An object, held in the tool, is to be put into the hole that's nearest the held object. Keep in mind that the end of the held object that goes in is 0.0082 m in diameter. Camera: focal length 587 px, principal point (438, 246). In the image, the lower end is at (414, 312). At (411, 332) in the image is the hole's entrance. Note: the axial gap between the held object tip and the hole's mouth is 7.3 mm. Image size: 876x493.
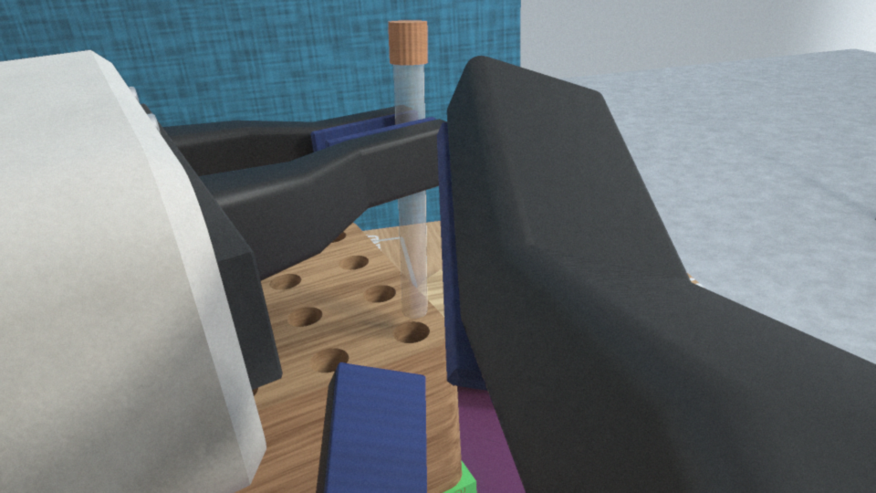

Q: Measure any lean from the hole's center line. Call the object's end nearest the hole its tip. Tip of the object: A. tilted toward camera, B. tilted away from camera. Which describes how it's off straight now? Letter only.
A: A
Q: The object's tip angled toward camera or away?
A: toward
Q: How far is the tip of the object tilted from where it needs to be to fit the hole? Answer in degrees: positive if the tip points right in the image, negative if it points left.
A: -3°
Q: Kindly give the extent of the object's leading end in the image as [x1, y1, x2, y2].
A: [403, 307, 426, 318]
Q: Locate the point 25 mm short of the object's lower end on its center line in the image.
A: (413, 240)
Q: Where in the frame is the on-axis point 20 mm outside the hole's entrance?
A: (406, 279)
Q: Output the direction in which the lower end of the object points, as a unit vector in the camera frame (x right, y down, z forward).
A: [0.01, 0.91, 0.41]
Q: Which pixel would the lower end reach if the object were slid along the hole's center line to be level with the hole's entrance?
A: (416, 331)
